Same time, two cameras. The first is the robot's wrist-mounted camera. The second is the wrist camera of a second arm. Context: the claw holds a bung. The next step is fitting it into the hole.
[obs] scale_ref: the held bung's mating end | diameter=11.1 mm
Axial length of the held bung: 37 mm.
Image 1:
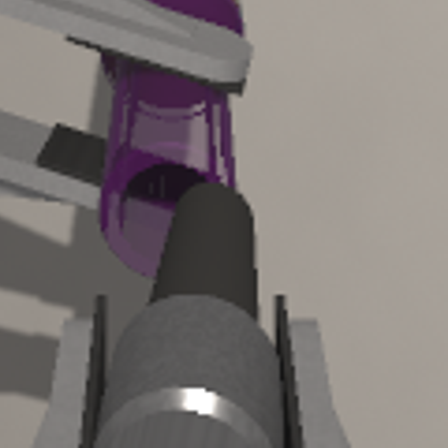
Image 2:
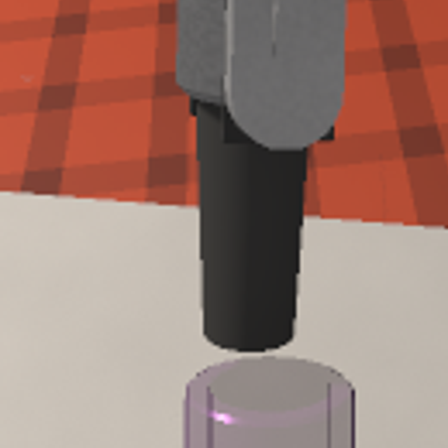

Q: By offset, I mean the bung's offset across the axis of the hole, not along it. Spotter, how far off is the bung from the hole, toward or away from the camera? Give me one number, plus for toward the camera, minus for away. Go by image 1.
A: +1 mm
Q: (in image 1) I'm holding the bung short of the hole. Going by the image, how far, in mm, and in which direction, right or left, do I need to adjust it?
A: 5 mm, left
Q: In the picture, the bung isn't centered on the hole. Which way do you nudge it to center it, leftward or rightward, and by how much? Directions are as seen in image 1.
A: Leftward, 5 mm
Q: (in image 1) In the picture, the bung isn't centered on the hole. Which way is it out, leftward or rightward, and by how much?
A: Rightward, 5 mm
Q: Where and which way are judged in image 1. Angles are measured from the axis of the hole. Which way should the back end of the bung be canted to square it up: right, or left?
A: It should be canted right.
